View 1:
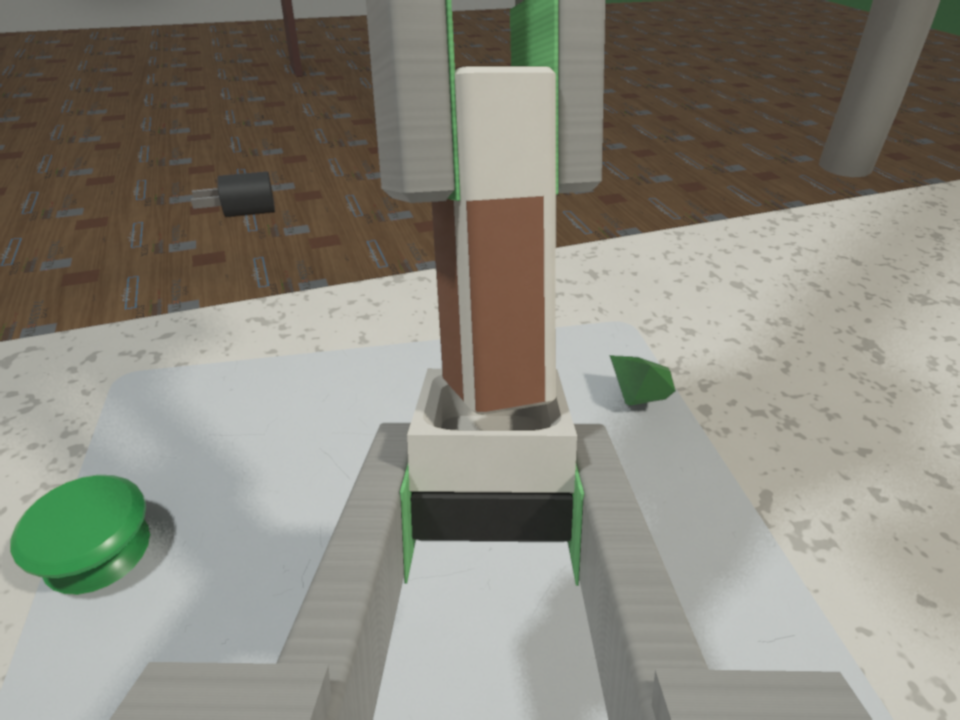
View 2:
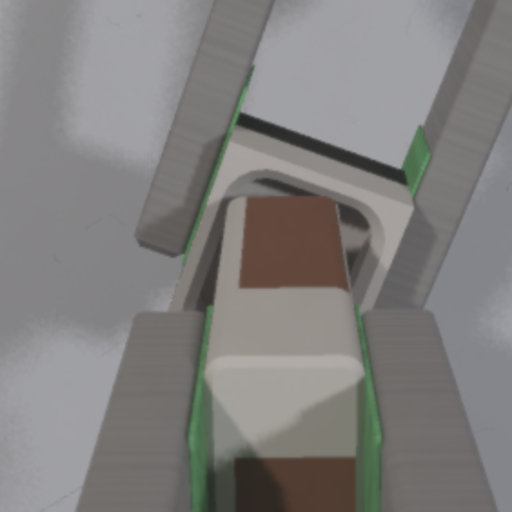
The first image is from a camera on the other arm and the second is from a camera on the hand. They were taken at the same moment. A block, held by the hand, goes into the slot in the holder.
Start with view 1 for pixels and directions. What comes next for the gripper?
Tilt the block's rear end 2 degrees to the right, pivoting on its tip. Twist it 20 degrees clockwise, as seen from its rear end. Move the block 3.2 mm away from the viewer. Then push it straight in.
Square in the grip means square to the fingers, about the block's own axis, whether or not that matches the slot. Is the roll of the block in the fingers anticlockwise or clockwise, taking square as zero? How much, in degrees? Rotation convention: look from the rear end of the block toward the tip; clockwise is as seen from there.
0 degrees
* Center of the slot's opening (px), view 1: (492, 397)
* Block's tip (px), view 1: (496, 390)
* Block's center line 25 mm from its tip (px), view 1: (492, 270)
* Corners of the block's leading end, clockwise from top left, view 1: (445, 379), (511, 369), (553, 402), (478, 415)
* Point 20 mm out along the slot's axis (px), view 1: (492, 305)
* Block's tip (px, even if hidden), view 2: (283, 265)
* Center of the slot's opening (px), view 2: (282, 278)
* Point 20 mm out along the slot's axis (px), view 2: (277, 326)
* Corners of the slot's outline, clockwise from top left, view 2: (244, 172), (382, 221), (317, 380), (185, 334)
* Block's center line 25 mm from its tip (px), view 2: (283, 329)
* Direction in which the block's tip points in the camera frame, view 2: [0.01, -0.28, 0.96]
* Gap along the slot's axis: 2.8 mm
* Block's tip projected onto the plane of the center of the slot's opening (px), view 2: (283, 259)
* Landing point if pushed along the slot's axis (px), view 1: (496, 403)
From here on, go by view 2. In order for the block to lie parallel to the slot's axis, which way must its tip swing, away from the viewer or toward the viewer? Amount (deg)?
1 degree away
